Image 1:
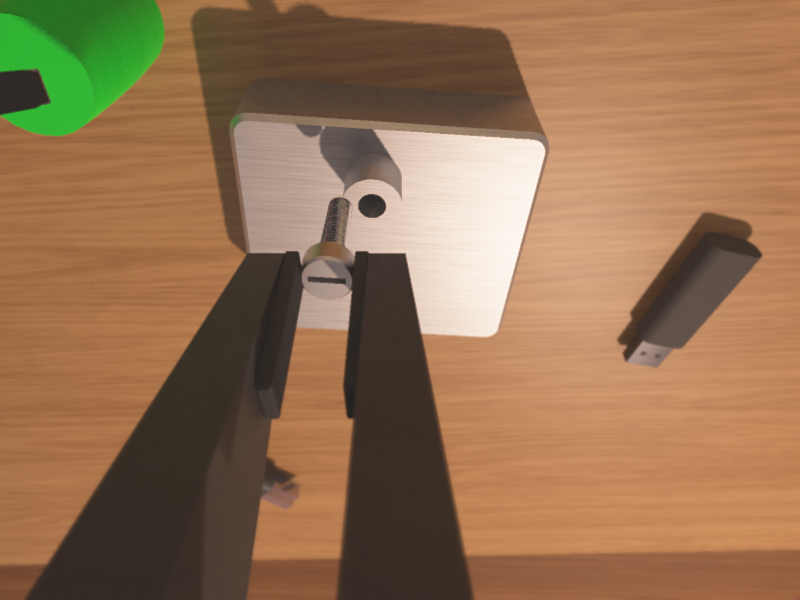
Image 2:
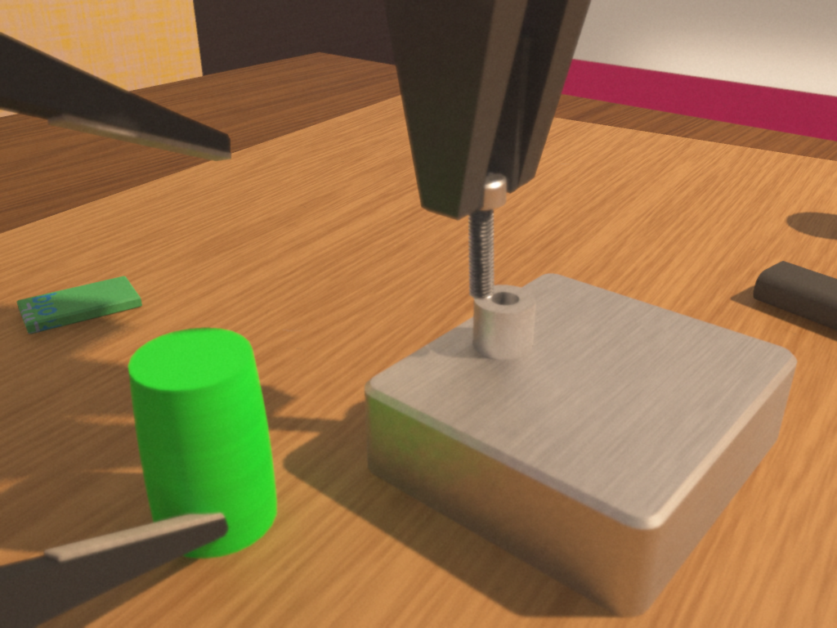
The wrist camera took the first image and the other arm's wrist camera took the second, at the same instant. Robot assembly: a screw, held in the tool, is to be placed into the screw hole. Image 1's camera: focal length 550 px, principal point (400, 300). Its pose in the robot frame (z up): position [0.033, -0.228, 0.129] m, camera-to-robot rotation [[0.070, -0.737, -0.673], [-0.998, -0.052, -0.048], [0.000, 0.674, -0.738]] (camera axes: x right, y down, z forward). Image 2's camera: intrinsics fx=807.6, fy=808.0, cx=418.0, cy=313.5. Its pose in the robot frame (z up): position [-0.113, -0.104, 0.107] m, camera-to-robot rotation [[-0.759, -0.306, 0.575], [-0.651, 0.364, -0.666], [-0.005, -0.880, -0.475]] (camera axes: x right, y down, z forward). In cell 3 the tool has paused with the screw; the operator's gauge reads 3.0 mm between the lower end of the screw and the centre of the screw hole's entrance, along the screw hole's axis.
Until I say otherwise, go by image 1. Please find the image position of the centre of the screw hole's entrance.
(372, 206)
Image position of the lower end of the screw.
(340, 206)
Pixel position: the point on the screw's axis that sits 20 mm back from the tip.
(329, 265)
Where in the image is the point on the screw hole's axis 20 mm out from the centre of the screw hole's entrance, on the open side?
(367, 266)
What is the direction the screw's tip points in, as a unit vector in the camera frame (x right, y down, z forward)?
[0.01, -0.65, 0.76]
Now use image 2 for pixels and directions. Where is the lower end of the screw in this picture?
(481, 294)
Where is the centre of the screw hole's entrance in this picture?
(504, 298)
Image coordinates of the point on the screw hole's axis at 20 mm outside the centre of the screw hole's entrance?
(509, 206)
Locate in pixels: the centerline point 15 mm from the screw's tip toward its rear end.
(481, 223)
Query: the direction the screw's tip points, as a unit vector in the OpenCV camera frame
[0.04, 0.88, 0.47]
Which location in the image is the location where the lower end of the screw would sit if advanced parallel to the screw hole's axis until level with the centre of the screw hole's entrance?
(481, 307)
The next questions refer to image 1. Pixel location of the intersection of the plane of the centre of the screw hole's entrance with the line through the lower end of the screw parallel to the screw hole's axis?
(341, 198)
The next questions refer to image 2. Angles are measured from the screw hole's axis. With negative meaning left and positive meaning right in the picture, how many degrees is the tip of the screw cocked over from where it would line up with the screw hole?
2°
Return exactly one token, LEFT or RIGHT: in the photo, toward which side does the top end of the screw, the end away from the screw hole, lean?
LEFT
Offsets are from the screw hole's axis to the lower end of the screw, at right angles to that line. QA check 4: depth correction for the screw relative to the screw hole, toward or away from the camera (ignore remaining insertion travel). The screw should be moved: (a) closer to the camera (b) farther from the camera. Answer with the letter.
b
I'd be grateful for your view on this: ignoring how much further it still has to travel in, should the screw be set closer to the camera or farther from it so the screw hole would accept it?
farther
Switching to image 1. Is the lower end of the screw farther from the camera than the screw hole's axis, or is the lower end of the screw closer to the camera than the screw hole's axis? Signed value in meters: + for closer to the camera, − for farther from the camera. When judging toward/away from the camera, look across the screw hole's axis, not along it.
0.0009
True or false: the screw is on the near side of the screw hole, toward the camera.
True
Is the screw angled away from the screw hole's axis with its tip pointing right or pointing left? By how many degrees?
Right, 1°
